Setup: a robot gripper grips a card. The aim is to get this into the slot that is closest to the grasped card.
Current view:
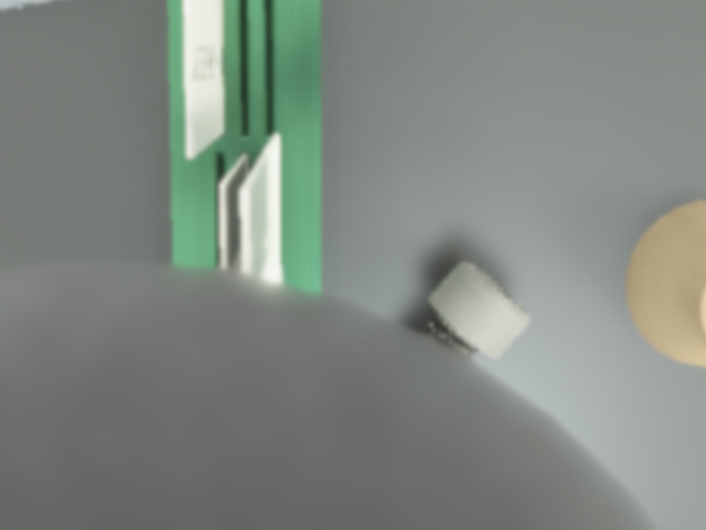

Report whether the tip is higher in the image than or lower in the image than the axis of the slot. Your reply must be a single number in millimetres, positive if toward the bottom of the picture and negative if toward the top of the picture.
-7
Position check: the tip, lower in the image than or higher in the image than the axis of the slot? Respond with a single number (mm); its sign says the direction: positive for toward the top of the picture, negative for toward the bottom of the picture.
7
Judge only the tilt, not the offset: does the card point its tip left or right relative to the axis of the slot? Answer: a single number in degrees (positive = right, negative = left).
0
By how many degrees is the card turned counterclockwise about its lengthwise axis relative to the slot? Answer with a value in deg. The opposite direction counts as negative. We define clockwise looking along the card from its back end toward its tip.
0
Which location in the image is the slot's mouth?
(221, 263)
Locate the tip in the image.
(277, 252)
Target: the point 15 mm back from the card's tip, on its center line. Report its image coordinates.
(274, 267)
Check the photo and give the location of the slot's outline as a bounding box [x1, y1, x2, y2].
[215, 156, 226, 368]
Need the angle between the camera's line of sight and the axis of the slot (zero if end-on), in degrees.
14
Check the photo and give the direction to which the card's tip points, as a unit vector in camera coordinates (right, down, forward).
[0.00, -0.12, 0.99]
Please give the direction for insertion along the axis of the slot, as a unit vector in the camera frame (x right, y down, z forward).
[0.00, -0.12, 0.99]
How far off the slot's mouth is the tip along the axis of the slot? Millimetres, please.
Hard to tell when looking along the axis: about 2 to 27 mm. A look from the side would settle it.
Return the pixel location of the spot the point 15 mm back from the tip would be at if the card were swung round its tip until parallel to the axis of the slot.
(274, 267)
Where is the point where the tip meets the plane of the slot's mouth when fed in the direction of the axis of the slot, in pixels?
(281, 236)
